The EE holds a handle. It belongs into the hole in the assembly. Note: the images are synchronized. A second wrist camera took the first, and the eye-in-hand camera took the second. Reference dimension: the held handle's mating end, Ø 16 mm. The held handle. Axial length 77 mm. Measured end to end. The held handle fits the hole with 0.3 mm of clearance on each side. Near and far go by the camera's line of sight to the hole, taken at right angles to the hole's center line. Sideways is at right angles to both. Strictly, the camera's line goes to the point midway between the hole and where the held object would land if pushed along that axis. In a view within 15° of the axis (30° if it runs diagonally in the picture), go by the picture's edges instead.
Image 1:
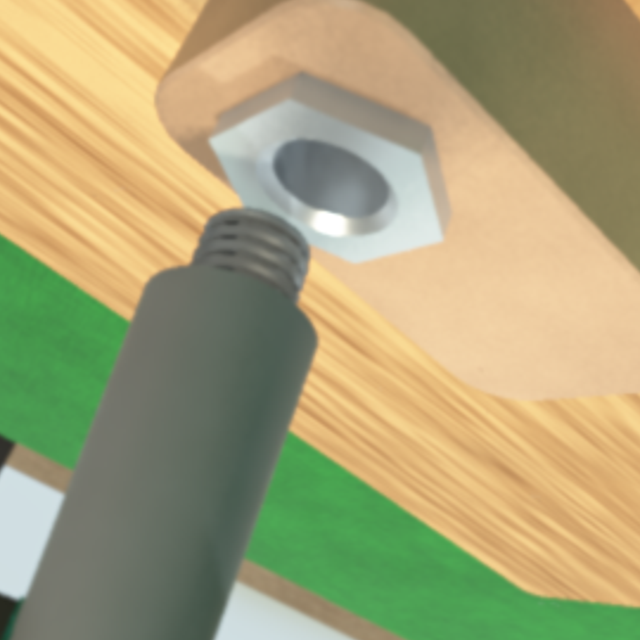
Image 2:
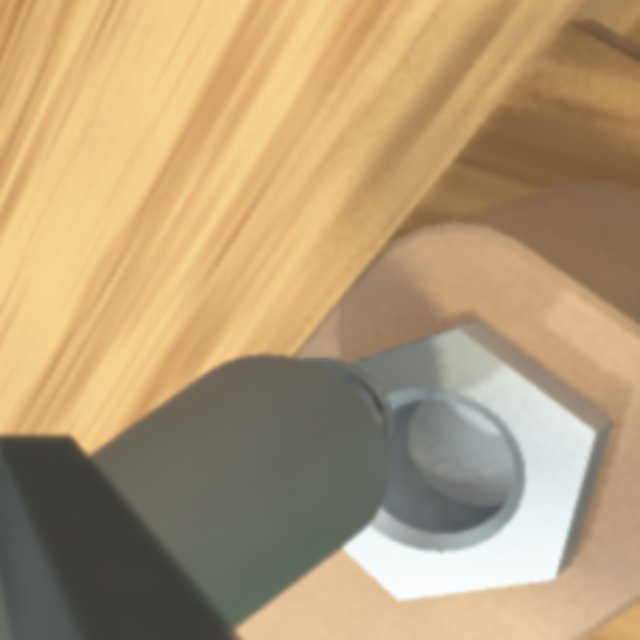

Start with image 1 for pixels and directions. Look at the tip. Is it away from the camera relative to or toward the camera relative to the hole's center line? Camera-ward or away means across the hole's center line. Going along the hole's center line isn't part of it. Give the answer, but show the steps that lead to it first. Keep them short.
Image 1: tip at [258, 241], hole at [325, 189]
Image 2: tip at [325, 419], hole at [426, 471]
Let g be the gap along the axis, d the offset away from image 1's camera, and s the offset to the right in image 1
s ≈ -5.5 mm
In image 1 it looks 10.2 mm out along the axis: 0.83 g + 0.56 d + 0.02 s = 10.2
In image 2 it looks -11.0 mm across the axis (down is positive): -0.73 d + 0.68 s = -11.0
Solving: g = 5.7 mm, d = 9.9 mm
Final answer: Away

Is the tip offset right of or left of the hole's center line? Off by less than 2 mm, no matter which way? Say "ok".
Left

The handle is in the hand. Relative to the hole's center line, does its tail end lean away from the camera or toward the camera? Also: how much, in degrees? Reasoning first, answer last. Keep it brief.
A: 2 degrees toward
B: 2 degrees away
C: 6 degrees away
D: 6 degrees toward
If it were straight, the handle would be seen about 61° from end-on
It's seen about 55° from end-on
Its tail end leans 61 - 55 = 6° toward the camera, so its tip points away from the camera
Final answer: D

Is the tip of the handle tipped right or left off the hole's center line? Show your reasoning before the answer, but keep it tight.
Tip at [258, 241]
50 mm back along its center line: [128, 597]
If it were straight, that would be at [99, 594]
The difference has a component of 27.9 px right
At about 9.06 px/mm, that's 27.9 / 9.06 = 3.1 mm
Its tail end leans asin(3.1 / 50) = 4° that way, so its tip points left
Final answer: Left

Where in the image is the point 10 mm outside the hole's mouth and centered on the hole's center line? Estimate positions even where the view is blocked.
[300, 249]

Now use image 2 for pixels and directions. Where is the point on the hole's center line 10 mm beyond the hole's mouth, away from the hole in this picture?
[384, 495]

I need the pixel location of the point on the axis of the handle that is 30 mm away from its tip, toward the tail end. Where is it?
[199, 511]

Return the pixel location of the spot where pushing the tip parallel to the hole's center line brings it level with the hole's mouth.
[350, 407]

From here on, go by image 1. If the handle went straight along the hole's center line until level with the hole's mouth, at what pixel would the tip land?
[273, 209]
